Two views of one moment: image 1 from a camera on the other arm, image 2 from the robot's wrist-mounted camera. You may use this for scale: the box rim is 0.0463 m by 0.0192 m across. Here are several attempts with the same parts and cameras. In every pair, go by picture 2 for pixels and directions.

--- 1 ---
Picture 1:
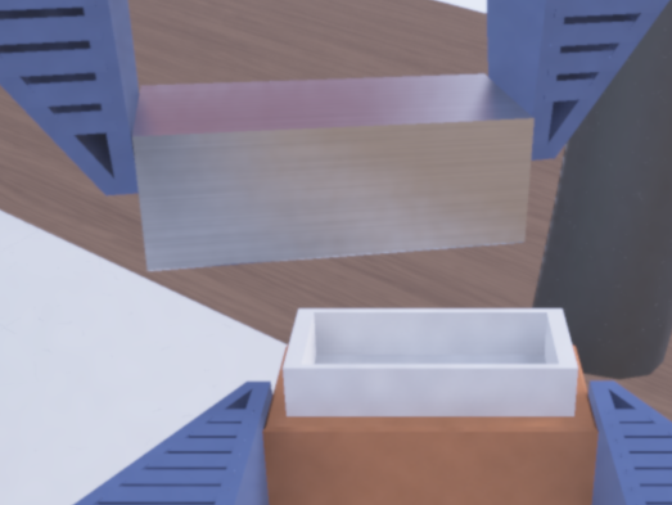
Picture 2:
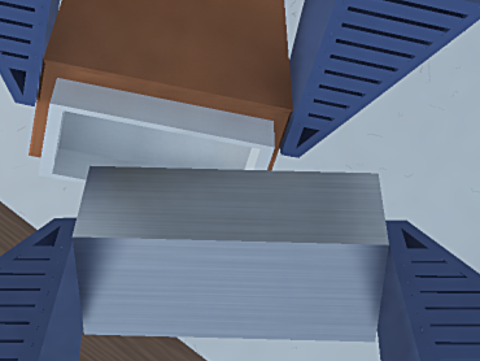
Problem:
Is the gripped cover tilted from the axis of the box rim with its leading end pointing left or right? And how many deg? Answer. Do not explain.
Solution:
2° right

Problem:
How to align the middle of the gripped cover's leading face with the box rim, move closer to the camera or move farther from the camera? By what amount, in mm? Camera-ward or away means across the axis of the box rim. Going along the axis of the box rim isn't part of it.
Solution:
9.6 mm farther

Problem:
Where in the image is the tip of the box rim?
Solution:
[155, 161]

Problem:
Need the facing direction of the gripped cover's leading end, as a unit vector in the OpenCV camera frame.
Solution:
[0.02, -0.57, 0.82]

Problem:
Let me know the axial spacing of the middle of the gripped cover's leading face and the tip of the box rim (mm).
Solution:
25.9

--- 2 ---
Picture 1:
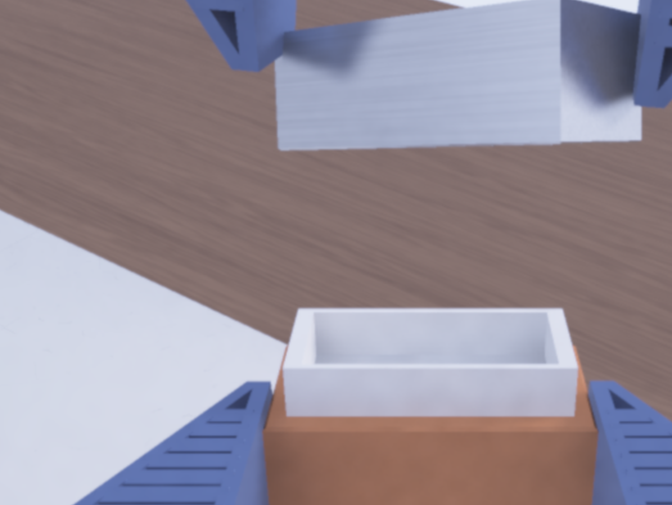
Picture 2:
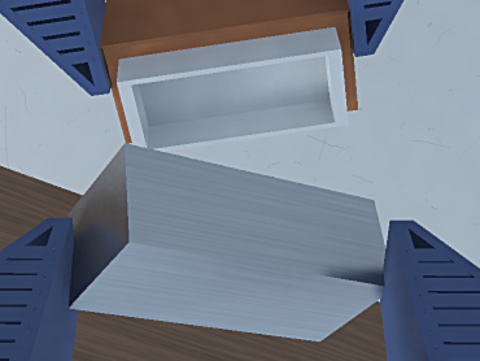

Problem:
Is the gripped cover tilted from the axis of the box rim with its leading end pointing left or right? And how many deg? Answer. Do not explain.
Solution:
3° left

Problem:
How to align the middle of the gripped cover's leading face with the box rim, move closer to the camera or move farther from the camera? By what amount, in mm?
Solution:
1.8 mm farther

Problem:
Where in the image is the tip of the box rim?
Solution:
[235, 104]

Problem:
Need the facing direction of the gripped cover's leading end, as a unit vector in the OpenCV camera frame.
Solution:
[-0.12, -0.79, 0.61]

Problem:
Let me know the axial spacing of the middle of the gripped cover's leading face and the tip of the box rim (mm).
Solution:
34.0

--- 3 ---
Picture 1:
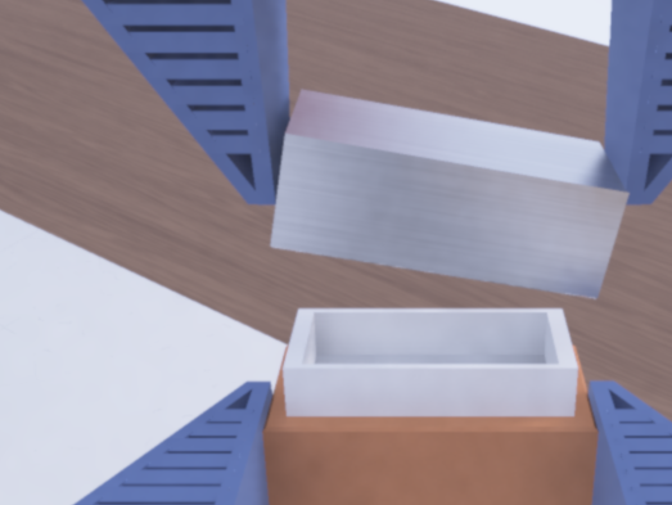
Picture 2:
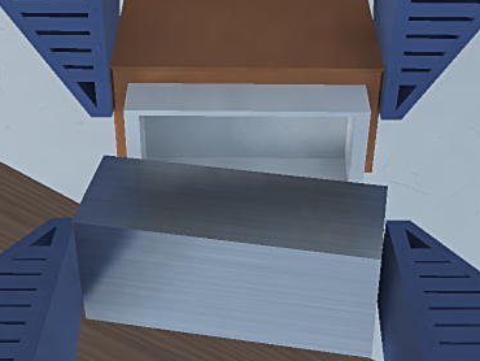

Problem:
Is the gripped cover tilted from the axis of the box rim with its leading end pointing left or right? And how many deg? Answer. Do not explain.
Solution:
11° right

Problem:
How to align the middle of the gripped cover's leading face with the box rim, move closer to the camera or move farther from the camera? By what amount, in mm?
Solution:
2.3 mm closer

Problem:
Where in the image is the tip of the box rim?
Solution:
[246, 151]

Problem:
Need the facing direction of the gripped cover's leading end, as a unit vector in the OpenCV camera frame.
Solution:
[0.18, -0.56, 0.81]

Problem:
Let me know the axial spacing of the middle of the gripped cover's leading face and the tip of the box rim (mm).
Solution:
16.3

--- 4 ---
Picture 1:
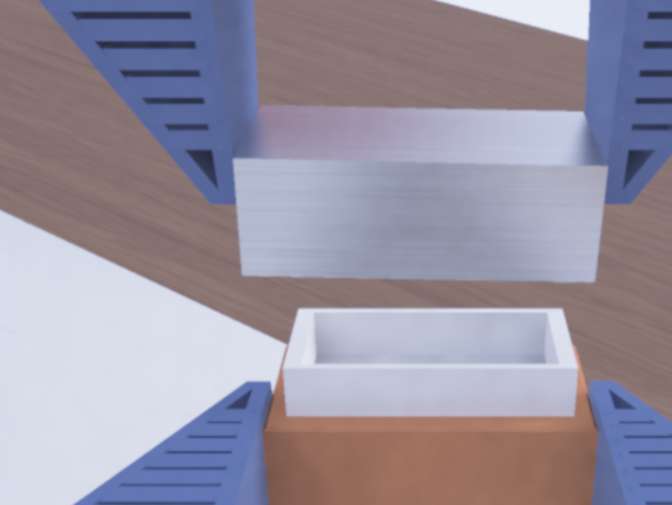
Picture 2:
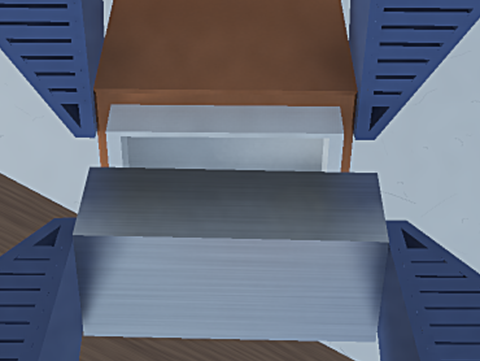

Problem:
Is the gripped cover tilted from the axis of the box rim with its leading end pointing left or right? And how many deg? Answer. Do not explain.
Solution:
1° right

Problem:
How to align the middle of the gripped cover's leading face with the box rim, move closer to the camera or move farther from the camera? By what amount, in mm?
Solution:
4.8 mm farther

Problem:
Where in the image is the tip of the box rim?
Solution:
[225, 170]

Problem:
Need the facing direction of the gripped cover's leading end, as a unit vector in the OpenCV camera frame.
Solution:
[0.01, -0.55, 0.84]

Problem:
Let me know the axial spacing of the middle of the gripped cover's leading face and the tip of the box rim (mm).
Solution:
19.3

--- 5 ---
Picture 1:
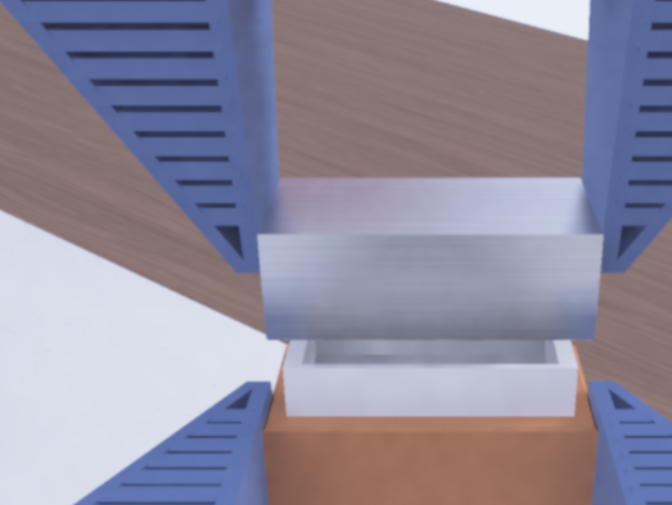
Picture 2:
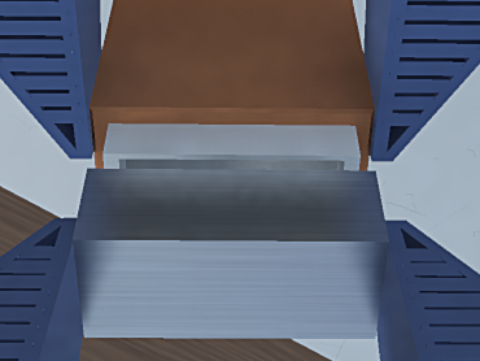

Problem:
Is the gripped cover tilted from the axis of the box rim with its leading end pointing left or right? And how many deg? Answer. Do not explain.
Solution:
0°

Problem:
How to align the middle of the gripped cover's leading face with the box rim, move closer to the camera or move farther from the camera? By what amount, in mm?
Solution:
0.0 mm

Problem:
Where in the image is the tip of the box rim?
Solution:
[231, 195]

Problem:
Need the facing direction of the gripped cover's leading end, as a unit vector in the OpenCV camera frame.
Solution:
[-0.01, -0.57, 0.82]

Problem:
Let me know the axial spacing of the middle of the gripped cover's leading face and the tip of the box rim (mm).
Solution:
6.0

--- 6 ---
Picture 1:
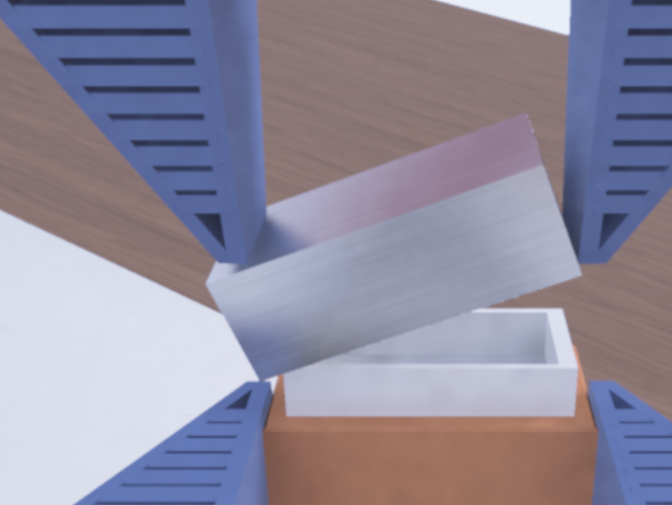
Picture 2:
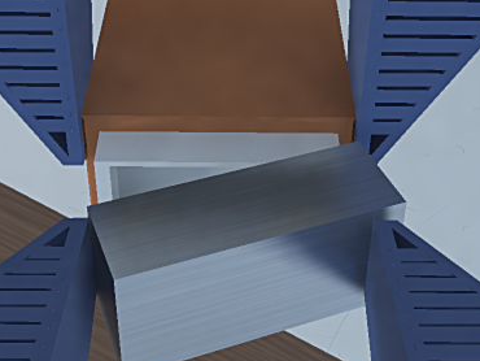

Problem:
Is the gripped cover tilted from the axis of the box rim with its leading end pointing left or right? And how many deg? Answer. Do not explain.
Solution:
21° left

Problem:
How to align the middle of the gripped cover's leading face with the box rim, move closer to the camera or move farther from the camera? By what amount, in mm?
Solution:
5.5 mm farther

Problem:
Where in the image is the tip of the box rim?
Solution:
[218, 200]

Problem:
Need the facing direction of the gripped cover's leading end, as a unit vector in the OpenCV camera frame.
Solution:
[-0.36, -0.54, 0.76]

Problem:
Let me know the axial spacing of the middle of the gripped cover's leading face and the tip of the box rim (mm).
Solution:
11.2
